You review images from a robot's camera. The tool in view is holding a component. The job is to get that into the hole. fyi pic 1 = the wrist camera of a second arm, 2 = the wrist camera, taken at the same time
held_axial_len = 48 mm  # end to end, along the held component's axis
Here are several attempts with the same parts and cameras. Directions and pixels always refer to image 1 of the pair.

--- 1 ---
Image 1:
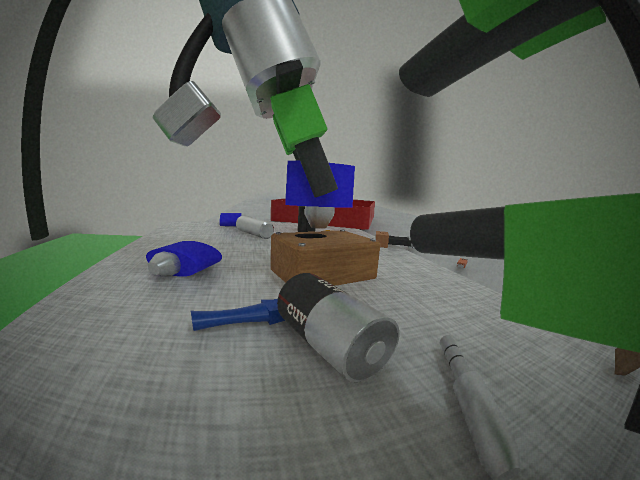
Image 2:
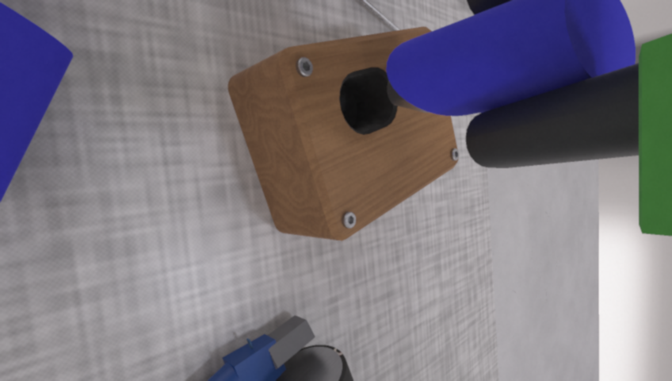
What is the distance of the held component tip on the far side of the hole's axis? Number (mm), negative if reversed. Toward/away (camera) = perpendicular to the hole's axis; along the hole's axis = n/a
3.0
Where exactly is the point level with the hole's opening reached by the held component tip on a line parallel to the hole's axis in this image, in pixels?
x=318, y=235
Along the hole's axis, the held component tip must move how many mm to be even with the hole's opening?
6.1 mm

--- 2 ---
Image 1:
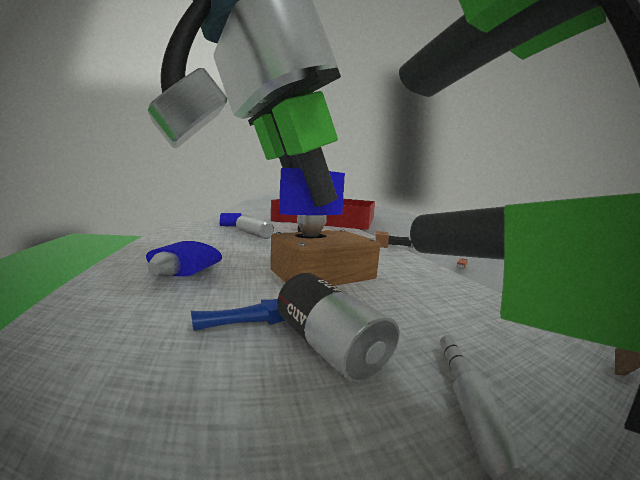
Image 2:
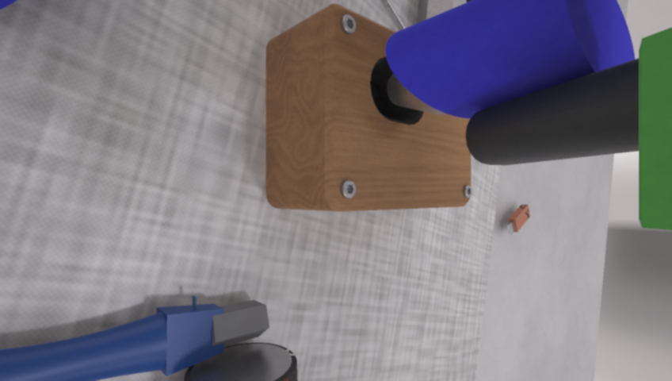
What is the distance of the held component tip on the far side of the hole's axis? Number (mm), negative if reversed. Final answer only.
0.0
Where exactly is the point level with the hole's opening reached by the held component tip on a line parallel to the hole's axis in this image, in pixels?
x=311, y=235
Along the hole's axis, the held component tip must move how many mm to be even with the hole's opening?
0.2 mm

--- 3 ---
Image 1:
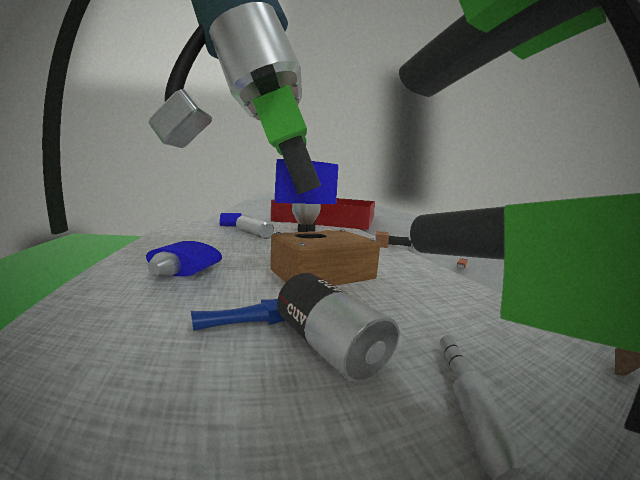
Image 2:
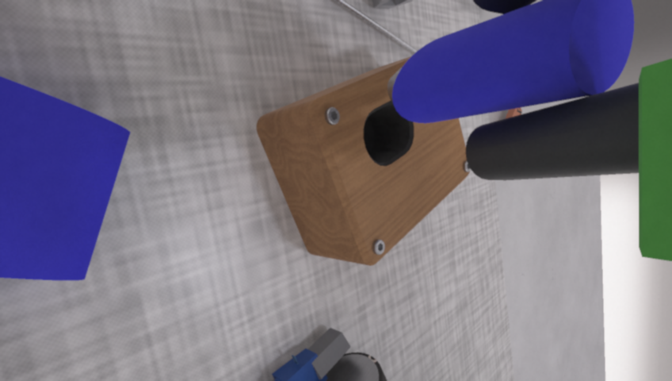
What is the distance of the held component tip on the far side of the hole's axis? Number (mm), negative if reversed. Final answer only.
10.8
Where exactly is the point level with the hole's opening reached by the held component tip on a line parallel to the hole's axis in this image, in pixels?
x=305, y=232
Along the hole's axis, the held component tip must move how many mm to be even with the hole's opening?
7.3 mm

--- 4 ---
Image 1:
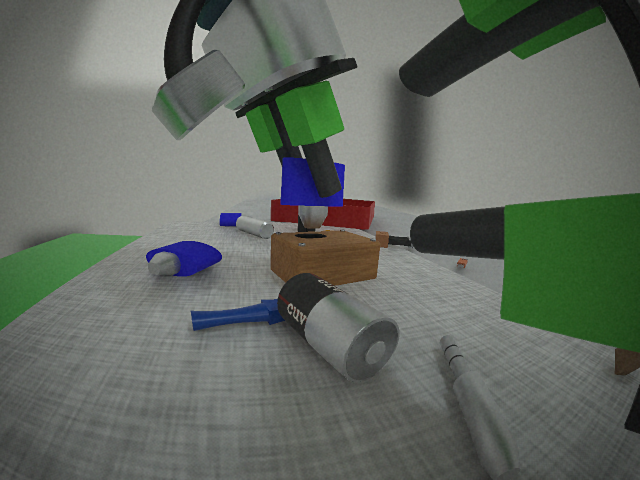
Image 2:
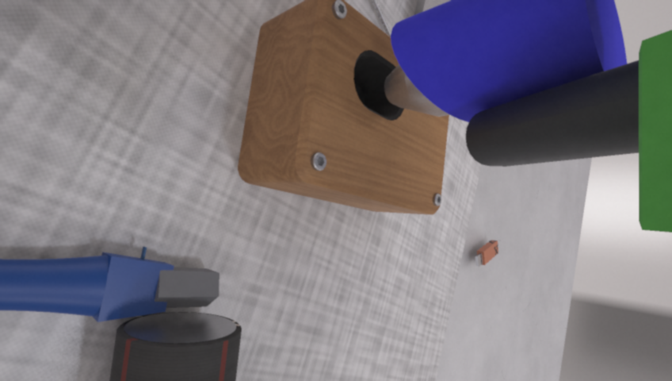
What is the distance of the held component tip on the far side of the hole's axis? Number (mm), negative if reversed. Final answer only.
-3.4
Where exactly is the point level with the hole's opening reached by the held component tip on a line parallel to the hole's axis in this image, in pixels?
x=311, y=236
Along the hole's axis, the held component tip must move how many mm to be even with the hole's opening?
6.7 mm
